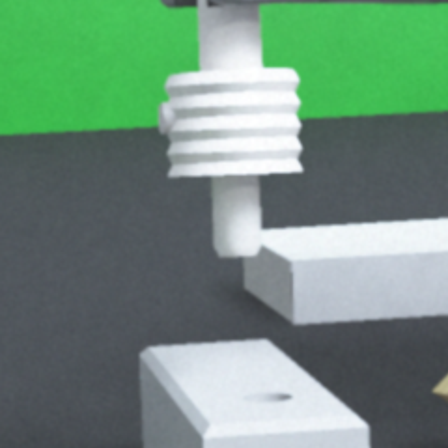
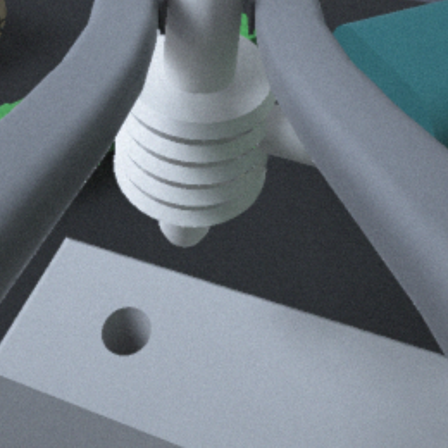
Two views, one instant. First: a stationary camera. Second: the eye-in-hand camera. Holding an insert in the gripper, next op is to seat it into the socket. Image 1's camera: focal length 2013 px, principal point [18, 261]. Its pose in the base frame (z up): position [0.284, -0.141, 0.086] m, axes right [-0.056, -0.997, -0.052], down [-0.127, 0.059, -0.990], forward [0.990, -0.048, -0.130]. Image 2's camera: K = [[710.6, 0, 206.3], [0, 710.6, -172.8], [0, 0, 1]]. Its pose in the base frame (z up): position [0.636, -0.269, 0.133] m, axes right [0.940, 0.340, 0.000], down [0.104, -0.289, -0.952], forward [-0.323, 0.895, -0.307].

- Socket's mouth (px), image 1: [267, 397]
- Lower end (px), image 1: [238, 255]
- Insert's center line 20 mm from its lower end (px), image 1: [233, 131]
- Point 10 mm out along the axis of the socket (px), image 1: [265, 335]
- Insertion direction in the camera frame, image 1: [0.05, 0.99, 0.13]
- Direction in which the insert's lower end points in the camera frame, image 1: [0.04, 1.00, 0.04]
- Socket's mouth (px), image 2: [126, 330]
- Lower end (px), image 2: [184, 228]
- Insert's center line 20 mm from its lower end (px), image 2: [193, 123]
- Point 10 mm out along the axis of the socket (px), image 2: [124, 283]
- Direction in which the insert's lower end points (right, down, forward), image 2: [-0.08, 0.93, 0.35]
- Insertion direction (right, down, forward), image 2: [0.00, 0.95, 0.31]
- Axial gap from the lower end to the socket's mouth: 2.18 cm
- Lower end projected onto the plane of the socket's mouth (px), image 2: [185, 335]
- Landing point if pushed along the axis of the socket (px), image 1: [243, 387]

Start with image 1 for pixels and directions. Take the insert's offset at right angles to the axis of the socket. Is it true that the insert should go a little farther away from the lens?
No

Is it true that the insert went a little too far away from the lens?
Yes

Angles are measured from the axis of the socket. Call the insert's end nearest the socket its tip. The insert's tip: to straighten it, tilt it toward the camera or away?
Away, by 5°.

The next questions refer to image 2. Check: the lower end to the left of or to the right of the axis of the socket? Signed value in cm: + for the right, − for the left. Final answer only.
0.93

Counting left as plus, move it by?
9.3 mm
